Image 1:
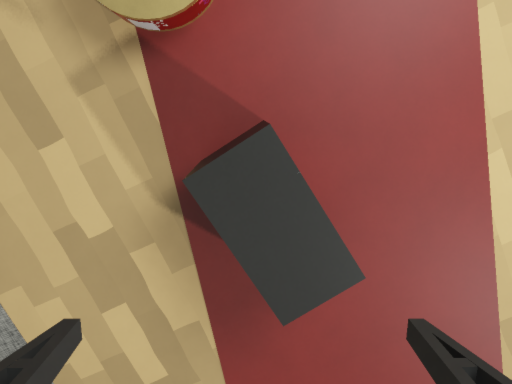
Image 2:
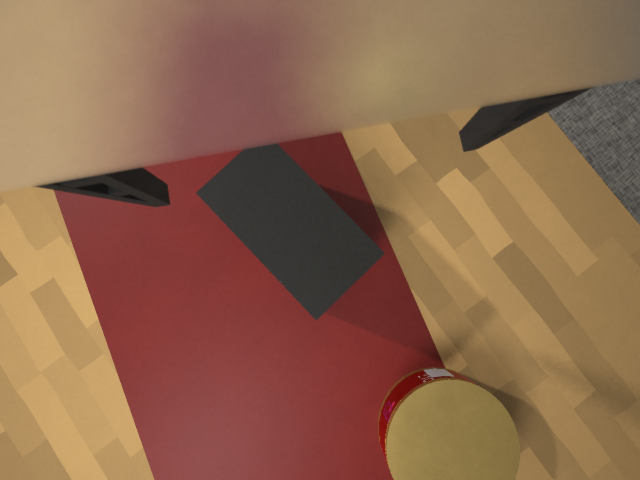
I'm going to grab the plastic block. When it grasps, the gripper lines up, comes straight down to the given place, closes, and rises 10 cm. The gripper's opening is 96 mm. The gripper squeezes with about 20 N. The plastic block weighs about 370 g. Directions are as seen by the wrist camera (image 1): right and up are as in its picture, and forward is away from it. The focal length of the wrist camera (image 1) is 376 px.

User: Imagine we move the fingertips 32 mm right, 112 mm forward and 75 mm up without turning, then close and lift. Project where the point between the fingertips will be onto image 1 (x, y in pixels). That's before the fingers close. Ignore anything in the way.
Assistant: (305, 133)

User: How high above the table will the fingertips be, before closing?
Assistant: 42 mm

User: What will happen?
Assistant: It slips out of the fingers as they lift.
